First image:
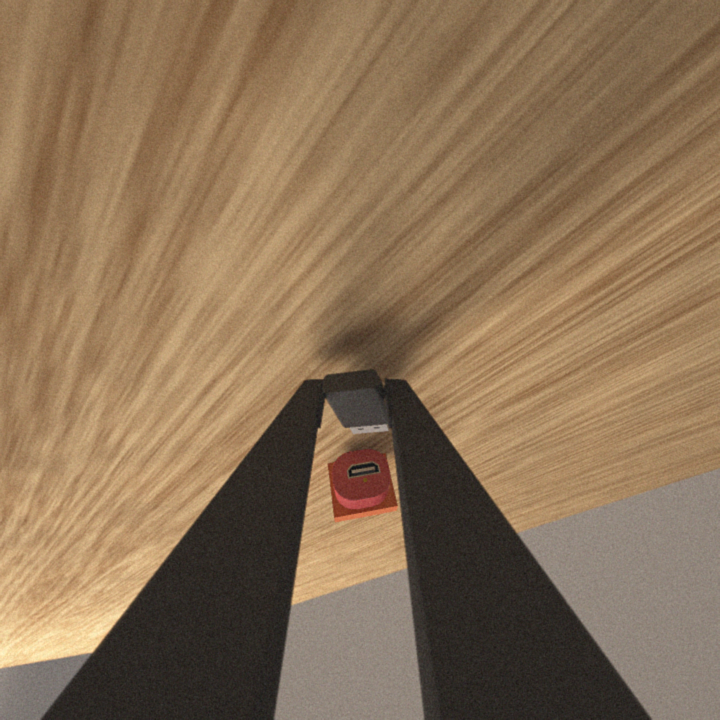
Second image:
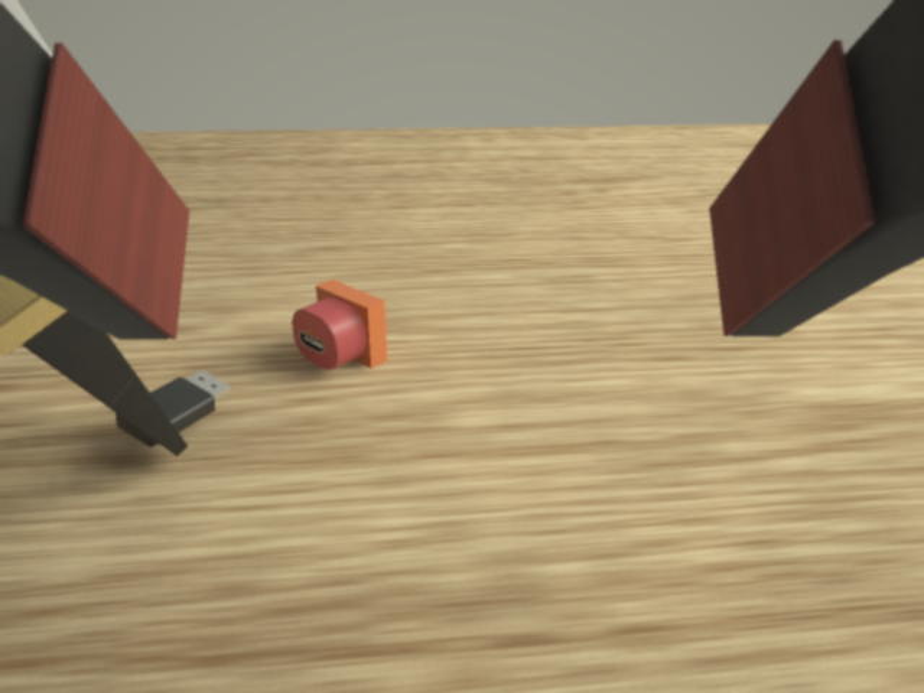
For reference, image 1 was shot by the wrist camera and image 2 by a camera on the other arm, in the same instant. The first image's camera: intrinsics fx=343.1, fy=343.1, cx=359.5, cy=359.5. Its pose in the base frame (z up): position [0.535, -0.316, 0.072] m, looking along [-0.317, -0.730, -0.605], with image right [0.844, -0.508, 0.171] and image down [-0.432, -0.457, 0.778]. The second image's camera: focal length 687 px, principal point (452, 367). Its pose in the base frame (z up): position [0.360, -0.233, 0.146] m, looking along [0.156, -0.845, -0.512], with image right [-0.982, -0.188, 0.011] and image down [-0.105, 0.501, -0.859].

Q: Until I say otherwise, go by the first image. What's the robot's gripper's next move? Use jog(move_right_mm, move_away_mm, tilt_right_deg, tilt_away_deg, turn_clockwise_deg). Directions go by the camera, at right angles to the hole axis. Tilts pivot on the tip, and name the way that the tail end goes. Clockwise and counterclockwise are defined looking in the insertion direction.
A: jog(-3.1, -1.5, 11, 4, -10)
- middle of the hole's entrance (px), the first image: (363, 469)
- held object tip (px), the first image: (370, 427)
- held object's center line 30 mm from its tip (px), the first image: (354, 390)
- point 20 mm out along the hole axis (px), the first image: (362, 452)
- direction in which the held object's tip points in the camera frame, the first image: [0.20, 0.55, 0.81]
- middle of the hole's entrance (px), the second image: (311, 342)
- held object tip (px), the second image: (216, 382)
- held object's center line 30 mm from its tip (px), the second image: (148, 421)
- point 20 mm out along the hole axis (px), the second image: (270, 361)
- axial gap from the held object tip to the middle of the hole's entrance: 41.7 mm
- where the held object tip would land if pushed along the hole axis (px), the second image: (306, 342)
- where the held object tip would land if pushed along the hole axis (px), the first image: (369, 466)

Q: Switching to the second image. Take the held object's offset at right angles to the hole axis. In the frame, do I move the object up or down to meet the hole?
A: down
